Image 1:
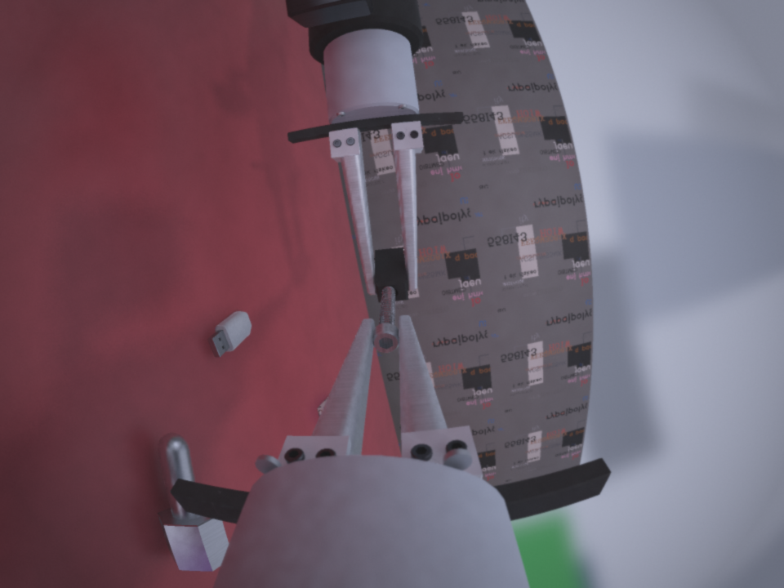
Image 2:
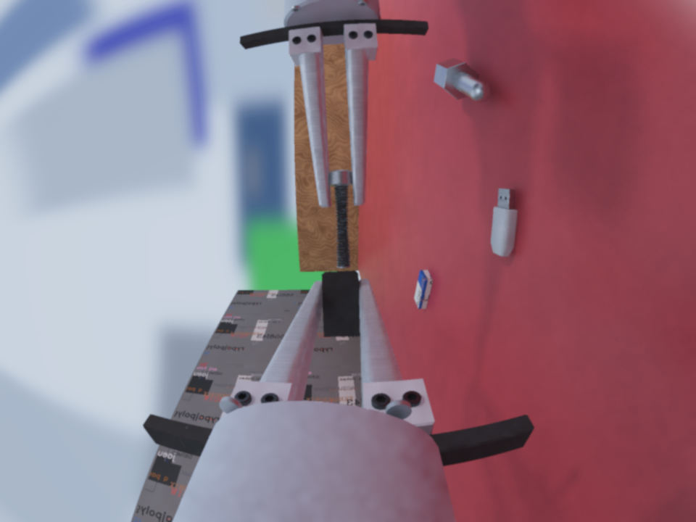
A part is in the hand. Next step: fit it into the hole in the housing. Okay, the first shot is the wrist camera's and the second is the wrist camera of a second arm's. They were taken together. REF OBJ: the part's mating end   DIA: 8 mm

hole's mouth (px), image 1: (390, 293)
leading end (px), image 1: (388, 291)
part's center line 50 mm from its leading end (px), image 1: (386, 340)
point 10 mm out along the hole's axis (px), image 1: (391, 305)
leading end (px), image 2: (343, 267)
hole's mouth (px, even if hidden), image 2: (342, 272)
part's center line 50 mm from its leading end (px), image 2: (340, 174)
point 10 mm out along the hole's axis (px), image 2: (341, 255)
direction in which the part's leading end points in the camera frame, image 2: [0.03, 0.99, 0.12]
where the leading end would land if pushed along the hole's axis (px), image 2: (344, 271)
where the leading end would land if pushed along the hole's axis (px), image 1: (388, 288)
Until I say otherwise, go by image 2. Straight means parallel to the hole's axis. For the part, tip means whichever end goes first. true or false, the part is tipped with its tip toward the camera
false
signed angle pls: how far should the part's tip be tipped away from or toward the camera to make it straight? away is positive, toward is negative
-18°
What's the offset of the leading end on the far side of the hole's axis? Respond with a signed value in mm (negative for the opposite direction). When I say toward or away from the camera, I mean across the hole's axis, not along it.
-4.0
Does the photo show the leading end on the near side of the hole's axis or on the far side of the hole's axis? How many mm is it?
near side, 4.0 mm
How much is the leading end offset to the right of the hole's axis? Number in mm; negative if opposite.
+0.8
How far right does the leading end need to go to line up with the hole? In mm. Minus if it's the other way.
-0.8
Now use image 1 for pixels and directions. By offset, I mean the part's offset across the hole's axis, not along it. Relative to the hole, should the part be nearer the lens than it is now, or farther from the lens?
Farther
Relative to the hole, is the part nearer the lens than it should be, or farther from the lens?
Nearer
